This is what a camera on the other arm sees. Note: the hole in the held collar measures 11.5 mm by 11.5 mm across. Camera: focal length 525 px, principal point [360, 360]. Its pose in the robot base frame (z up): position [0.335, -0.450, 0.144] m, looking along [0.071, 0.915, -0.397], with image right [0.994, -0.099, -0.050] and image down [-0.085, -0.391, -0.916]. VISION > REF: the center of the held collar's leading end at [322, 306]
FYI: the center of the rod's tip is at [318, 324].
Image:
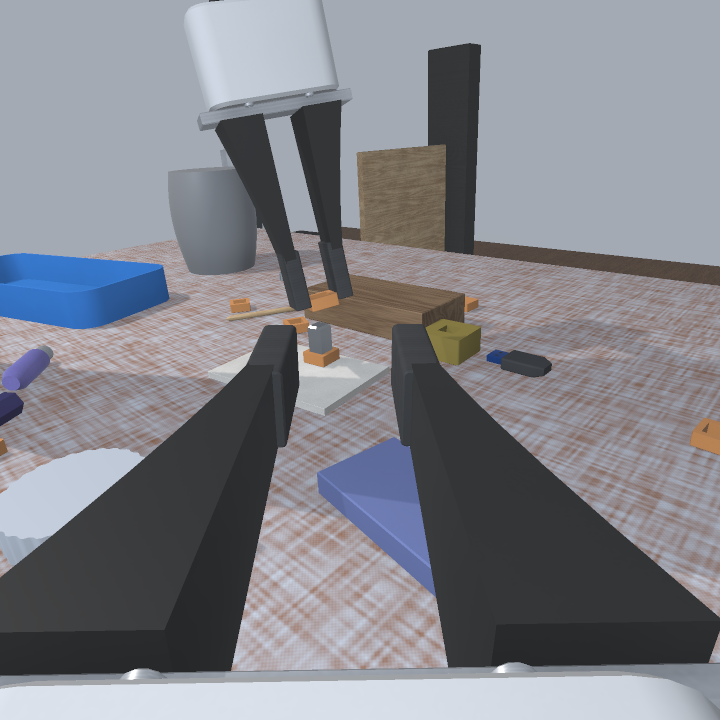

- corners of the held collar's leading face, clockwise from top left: [305, 308], [331, 301], [339, 304], [313, 312]
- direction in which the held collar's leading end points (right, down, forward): [0.21, 0.93, 0.31]
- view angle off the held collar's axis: 78.3°
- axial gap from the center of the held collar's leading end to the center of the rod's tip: 13.7 mm
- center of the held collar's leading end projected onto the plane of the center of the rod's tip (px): [324, 326]
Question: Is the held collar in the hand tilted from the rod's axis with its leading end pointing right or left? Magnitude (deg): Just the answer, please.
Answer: right, 8.5°
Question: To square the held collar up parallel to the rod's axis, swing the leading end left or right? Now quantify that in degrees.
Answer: left, 8.5°
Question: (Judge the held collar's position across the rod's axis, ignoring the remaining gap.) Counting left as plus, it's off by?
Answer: -3.4 mm
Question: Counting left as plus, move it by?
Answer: 3.4 mm
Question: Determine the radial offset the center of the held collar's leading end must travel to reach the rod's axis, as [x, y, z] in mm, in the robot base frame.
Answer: [-3.4, 5.4, 0.0]
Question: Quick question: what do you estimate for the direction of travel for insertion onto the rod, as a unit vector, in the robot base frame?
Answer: [0.00, 0.00, -1.00]
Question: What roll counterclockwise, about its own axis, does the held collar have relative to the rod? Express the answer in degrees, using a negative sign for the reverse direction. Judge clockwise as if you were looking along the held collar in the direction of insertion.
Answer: -32.7
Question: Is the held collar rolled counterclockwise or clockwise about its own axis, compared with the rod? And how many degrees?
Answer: clockwise, 32.7°
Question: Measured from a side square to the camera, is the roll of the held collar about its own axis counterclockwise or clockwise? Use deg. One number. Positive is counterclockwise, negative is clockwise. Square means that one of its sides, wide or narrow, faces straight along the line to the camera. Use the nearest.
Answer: +14.1
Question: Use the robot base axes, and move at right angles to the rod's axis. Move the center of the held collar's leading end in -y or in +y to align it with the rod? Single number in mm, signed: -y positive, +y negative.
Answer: -5.4
